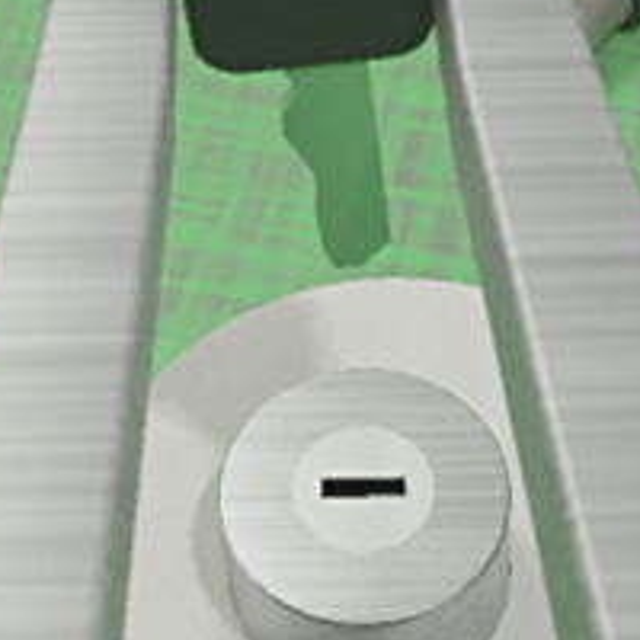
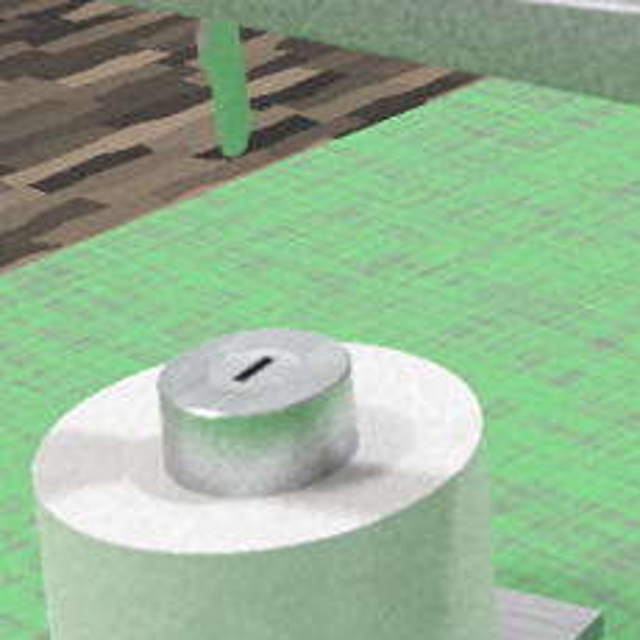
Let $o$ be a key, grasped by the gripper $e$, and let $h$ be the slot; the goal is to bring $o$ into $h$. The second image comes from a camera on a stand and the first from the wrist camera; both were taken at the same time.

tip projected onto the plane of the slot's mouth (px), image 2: (254, 369)
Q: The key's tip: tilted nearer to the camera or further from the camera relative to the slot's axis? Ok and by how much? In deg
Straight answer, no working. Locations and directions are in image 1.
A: 1° nearer
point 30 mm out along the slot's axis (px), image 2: (236, 184)
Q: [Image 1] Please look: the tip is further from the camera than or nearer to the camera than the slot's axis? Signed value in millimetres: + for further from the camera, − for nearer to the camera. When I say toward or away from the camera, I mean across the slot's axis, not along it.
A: -0.1
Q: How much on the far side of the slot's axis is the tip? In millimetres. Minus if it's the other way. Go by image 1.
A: -0.1
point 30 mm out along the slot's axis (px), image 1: (350, 294)
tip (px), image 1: (348, 259)
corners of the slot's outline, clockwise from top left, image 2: (230, 380), (264, 356), (278, 358), (243, 382)
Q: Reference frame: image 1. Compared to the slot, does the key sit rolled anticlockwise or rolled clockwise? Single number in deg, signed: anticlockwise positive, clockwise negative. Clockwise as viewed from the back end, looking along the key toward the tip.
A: 3
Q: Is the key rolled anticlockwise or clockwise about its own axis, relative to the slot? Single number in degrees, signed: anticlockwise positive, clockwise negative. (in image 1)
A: 3
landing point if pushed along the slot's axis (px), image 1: (363, 488)
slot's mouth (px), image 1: (363, 487)
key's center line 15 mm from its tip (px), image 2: (220, 60)
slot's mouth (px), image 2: (254, 369)
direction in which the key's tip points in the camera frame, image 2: [0.11, 0.97, 0.22]
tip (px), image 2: (234, 152)
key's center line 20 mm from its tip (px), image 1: (324, 100)
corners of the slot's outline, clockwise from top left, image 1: (319, 477), (406, 476), (407, 497), (319, 499)
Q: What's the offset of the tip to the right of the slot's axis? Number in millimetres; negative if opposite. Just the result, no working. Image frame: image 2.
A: 0.1
